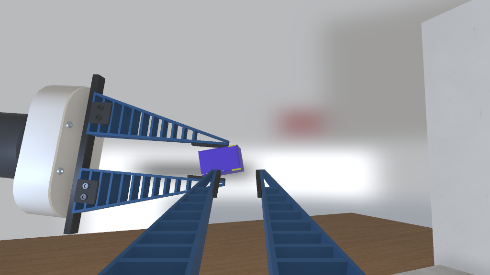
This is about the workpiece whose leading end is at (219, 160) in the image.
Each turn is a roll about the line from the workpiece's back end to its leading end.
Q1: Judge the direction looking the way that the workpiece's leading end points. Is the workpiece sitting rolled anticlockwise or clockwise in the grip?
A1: clockwise
